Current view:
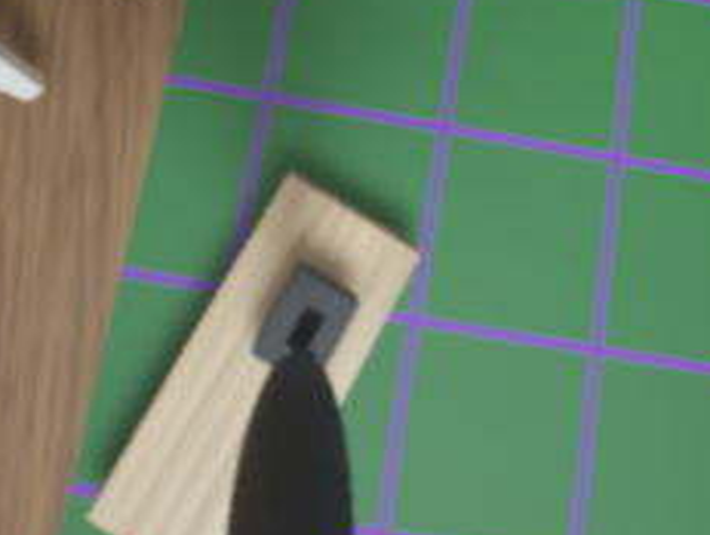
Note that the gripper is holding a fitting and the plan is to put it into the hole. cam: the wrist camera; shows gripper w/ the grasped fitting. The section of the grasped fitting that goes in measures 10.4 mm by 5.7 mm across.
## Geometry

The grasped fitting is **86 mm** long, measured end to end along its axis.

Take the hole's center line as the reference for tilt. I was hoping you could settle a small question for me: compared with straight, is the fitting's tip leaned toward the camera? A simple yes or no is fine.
Yes
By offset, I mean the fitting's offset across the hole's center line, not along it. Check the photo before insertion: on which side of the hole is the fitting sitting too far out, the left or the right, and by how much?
The left, 2.0 mm
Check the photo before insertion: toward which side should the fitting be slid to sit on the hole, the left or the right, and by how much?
The right, 2.0 mm
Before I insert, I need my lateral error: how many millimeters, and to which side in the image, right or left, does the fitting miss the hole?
2.0 mm, left
